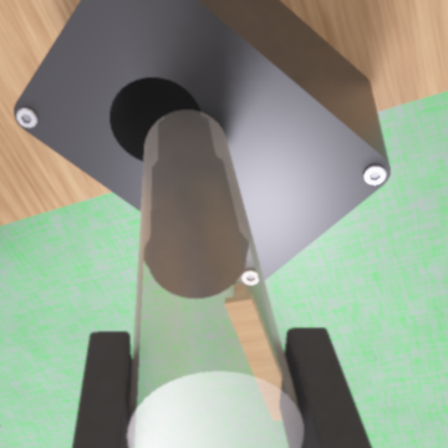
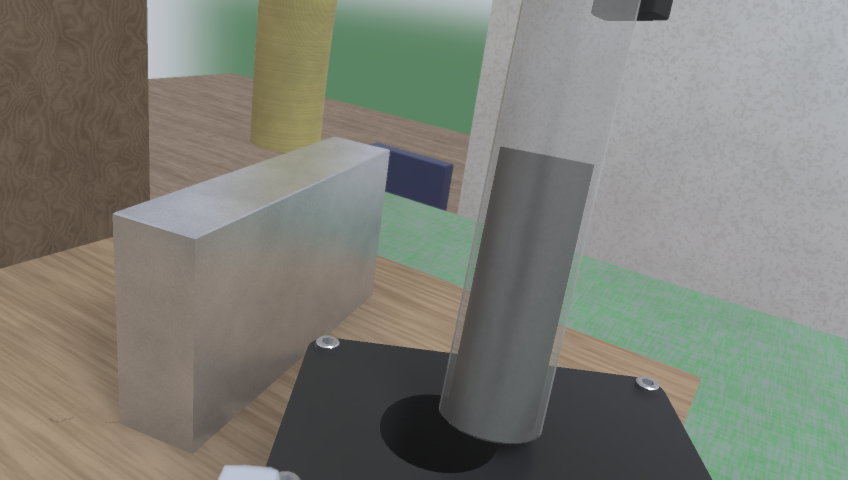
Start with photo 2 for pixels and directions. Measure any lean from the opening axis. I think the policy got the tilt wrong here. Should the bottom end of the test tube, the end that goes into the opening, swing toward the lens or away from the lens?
away
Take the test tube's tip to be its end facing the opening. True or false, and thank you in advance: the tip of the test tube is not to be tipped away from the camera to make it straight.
False
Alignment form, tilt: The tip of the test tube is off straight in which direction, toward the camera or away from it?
The tip is off straight by 12.6° toward the camera.
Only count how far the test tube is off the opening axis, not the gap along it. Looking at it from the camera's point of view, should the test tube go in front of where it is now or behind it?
front
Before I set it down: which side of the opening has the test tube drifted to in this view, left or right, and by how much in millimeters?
Right, 11.8 millimeters
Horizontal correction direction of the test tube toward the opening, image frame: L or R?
L
